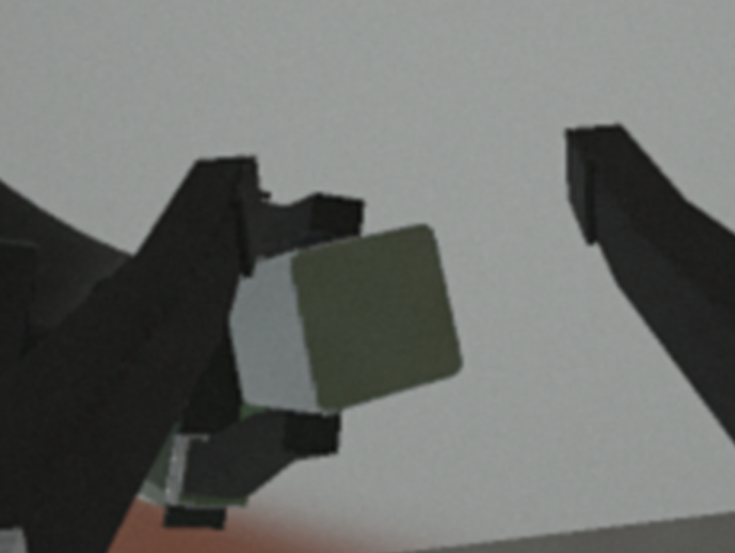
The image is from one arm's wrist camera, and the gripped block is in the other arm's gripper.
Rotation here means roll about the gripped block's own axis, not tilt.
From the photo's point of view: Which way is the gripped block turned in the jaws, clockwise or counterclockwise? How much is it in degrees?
counterclockwise, 20 degrees
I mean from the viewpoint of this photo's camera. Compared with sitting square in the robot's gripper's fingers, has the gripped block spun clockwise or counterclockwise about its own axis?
counterclockwise
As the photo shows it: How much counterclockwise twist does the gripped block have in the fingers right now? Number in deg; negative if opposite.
20
